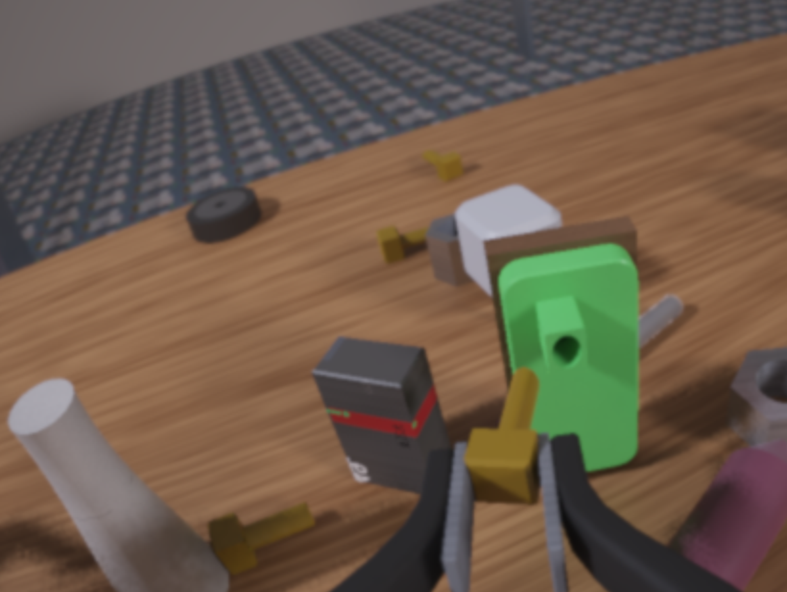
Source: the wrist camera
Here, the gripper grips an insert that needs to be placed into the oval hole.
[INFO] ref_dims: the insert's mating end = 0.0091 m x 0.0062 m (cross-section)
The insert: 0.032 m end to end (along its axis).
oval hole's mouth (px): (566, 351)
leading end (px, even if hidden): (526, 381)
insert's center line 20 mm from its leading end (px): (511, 443)
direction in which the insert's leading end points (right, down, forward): [0.19, -0.47, 0.86]
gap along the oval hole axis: 1 mm
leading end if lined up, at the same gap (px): (567, 355)
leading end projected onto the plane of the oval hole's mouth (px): (525, 378)
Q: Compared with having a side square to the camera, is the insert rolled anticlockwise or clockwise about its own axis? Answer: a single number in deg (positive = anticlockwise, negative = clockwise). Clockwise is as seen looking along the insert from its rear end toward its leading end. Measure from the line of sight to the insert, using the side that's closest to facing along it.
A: 18
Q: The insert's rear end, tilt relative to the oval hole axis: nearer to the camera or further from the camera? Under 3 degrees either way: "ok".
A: nearer
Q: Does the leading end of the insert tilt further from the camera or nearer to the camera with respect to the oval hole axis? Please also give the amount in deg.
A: 6 degrees further
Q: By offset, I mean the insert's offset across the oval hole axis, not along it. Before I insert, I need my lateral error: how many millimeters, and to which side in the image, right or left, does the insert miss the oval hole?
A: 10 mm, left
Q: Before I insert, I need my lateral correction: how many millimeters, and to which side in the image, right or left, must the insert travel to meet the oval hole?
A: 10 mm, right
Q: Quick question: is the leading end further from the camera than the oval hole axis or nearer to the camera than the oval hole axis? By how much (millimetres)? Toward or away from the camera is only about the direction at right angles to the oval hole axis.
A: 5 mm further
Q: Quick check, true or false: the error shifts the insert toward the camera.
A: False
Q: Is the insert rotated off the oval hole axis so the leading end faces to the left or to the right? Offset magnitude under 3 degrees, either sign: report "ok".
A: right
